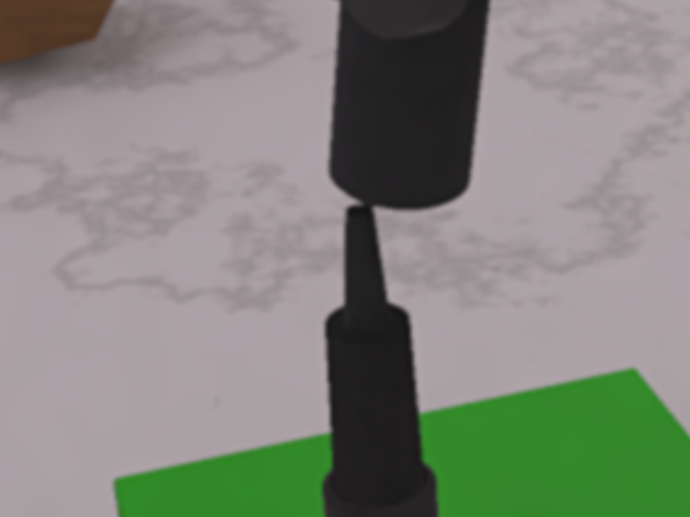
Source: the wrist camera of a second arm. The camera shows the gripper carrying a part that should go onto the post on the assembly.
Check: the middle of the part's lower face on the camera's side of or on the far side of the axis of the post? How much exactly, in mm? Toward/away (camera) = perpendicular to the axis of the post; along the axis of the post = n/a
1.2 mm to the far side
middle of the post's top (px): (359, 209)
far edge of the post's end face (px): (359, 203)
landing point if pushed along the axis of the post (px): (400, 198)
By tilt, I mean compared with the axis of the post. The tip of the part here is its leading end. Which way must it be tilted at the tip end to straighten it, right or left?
right
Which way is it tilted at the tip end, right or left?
left
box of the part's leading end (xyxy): [328, 144, 470, 213]
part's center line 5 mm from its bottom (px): (404, 111)
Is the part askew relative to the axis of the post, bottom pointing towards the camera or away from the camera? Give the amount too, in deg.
3 degrees away
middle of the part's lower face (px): (399, 177)
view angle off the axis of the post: 63 degrees
